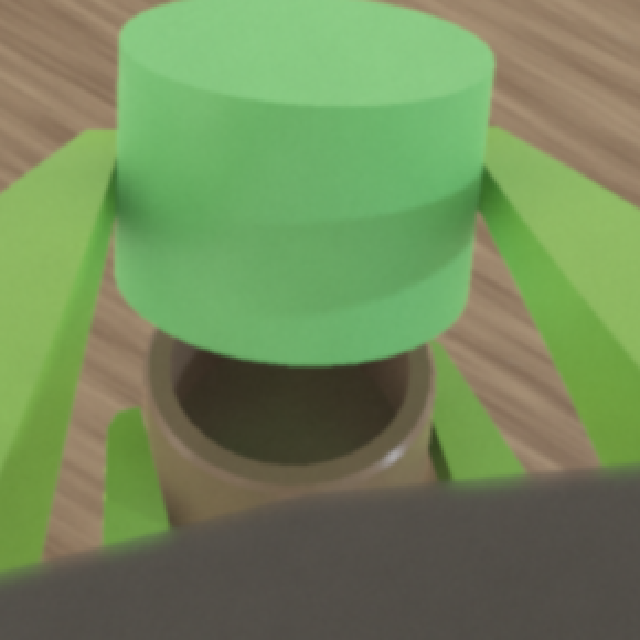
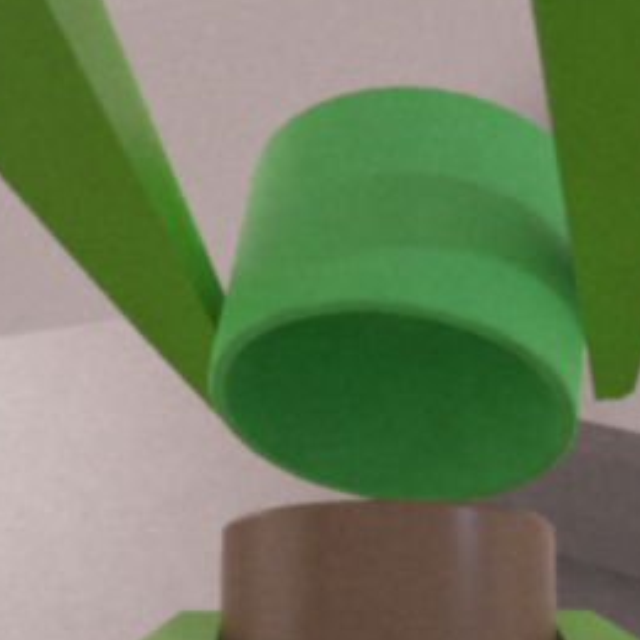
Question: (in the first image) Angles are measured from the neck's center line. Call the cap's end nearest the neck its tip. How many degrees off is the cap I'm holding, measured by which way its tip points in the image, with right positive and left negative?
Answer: -2°

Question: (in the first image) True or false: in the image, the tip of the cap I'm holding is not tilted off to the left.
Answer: False

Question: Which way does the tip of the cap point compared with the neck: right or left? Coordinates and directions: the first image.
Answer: Left

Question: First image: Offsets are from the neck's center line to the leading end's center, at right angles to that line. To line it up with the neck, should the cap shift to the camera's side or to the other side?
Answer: the camera's side

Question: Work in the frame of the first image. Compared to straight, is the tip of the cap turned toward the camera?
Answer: Yes

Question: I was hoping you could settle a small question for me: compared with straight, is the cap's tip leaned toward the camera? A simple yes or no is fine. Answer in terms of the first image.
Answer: Yes

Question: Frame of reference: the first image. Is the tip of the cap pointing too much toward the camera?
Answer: Yes
